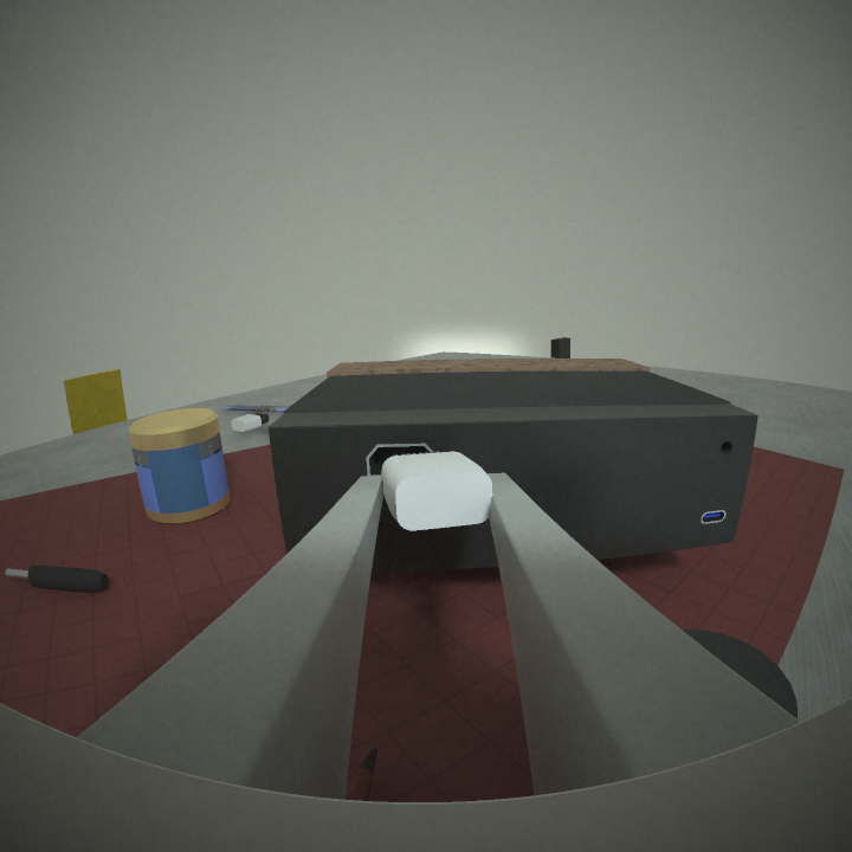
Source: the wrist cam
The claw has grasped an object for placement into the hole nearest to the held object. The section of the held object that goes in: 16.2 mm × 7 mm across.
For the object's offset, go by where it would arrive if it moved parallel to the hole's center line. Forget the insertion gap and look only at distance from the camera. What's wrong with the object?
Too close to the camera.
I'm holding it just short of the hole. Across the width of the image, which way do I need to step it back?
To the left.
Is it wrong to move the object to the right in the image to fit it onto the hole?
Yes
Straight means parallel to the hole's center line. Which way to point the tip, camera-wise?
Toward the camera.
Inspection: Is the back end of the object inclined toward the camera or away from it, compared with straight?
The back end is inclined 10° toward the camera.
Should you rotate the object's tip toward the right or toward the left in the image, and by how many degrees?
Toward the right, 10°
